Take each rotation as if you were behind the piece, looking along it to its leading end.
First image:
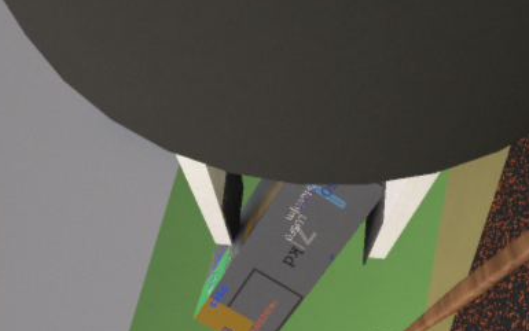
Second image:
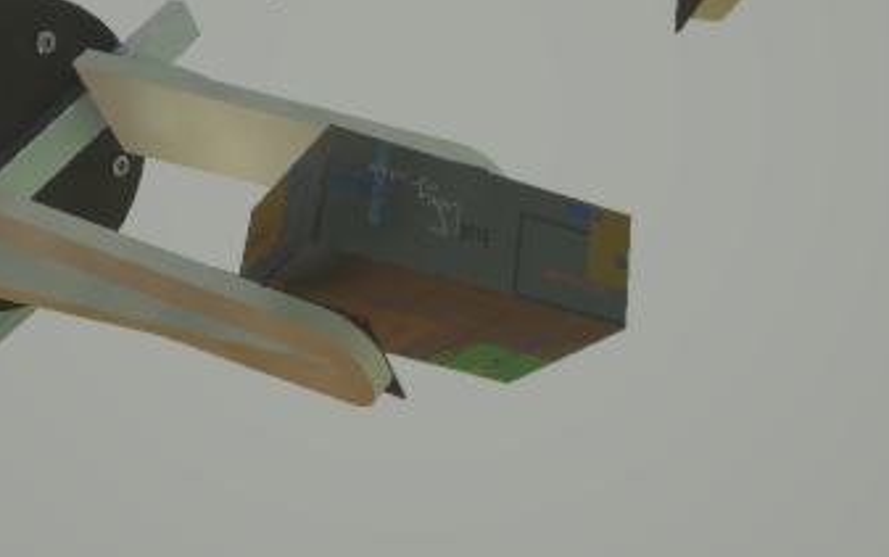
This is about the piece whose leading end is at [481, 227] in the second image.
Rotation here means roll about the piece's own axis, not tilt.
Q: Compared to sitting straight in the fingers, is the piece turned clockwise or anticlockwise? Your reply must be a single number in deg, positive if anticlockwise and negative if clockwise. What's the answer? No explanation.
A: -29
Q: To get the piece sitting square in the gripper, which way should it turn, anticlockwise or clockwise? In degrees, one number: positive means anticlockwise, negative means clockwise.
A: 29
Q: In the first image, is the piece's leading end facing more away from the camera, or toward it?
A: Away
